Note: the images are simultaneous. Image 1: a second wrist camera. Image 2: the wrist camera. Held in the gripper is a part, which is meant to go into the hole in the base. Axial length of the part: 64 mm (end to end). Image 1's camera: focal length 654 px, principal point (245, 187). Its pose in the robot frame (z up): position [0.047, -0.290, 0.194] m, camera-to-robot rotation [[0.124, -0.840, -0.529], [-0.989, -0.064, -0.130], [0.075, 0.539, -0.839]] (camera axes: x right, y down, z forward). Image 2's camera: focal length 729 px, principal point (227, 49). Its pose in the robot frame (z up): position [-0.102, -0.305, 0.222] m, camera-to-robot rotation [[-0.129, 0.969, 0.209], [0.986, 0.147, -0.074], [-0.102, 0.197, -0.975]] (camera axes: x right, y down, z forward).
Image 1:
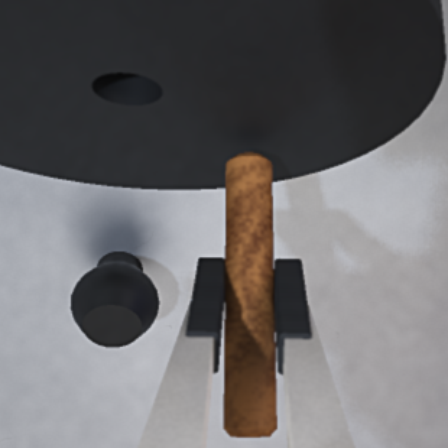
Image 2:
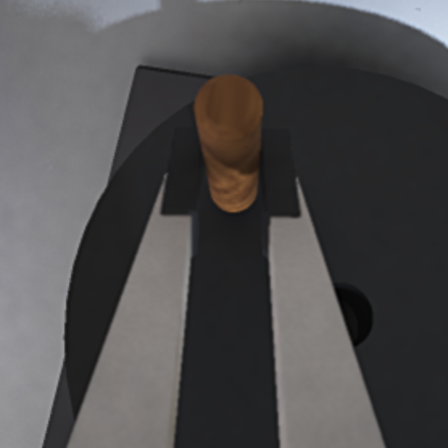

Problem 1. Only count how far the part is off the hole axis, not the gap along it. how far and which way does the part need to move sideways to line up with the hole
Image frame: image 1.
28 mm left
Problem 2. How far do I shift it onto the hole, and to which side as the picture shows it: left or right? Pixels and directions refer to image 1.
28 mm to the left
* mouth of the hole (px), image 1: (127, 89)
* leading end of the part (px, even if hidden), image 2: (233, 189)
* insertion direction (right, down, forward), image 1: [0.02, -0.94, 0.33]
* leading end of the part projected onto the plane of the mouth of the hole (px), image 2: (233, 194)
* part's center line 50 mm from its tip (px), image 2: (229, 128)
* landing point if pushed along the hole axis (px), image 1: (249, 144)
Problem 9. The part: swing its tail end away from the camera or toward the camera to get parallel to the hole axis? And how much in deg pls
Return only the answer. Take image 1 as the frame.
away, 3 degrees
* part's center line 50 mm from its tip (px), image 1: (250, 368)
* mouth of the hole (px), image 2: (341, 315)
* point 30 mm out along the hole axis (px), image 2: (363, 296)
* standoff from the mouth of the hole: 4 mm
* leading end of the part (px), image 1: (248, 159)
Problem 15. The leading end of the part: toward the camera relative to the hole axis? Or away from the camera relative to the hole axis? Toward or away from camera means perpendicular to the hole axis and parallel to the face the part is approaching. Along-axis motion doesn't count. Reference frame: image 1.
away
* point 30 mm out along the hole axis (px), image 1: (115, 228)
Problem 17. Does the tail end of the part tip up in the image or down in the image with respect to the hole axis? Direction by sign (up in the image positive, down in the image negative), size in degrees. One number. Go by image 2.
-3
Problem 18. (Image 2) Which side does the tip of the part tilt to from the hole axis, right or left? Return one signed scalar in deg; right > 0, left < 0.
1
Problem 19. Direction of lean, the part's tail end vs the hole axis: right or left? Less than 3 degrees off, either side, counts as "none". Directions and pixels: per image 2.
none
